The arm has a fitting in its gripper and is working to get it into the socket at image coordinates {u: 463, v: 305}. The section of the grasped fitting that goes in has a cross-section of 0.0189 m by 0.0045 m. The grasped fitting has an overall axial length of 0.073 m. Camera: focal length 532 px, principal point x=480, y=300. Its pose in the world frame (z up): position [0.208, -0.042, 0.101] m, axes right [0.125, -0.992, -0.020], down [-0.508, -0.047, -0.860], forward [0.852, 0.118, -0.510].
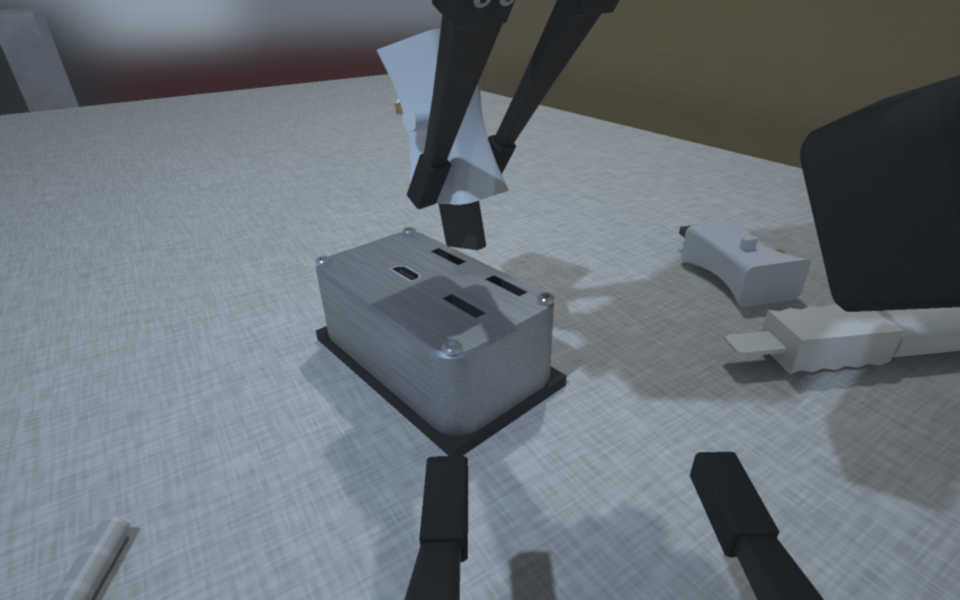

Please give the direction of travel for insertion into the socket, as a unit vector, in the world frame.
[0.00, 0.00, -1.00]
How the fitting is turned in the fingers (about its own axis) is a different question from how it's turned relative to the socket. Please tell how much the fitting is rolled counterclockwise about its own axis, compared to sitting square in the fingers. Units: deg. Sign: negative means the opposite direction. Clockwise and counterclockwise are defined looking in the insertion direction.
0
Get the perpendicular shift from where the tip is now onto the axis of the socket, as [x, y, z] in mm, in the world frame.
[-16.7, -1.0, 0.0]
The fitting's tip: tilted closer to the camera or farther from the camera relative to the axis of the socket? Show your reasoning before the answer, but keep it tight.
If it were straight, the fitting would be seen about 65° from end-on
It's seen about 76° from end-on
Its top leans 76 - 65 = 11° farther from the camera, so its tip points closer to the camera
Final answer: Closer
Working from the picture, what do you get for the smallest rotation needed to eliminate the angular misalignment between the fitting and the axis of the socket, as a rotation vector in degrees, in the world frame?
[9, -9, 0]
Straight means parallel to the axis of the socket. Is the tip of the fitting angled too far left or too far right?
Too far right
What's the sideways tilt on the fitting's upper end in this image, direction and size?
Left, 8°
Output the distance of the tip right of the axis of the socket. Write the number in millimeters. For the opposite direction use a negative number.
1.8
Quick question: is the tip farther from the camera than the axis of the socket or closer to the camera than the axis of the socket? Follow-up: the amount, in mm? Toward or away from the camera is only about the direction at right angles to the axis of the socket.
16.6 mm farther
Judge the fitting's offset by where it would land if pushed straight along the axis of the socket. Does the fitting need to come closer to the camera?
Yes.
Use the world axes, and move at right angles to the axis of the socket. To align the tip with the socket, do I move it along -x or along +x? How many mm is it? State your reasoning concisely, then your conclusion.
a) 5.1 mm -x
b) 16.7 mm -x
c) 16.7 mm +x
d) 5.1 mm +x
Move right ≈ -1.8 mm, along [0.17, -0.99, 0.00]
Move farther from the camera ≈ -16.6 mm, along [0.99, 0.17, 0.00]
x: -1.8 × 0.17 + -16.6 × 0.99 = -16.7 mm
Final answer: b
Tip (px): x=466, y=246
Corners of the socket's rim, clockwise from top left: x=441, y=298, x=451, y=293, x=486, y=313, x=475, y=318
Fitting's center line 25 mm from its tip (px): x=454, y=181
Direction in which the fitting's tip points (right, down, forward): [0.16, 0.93, 0.34]
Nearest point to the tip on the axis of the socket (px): x=461, y=266
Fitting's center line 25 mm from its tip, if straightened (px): x=463, y=183
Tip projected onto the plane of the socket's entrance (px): x=467, y=283
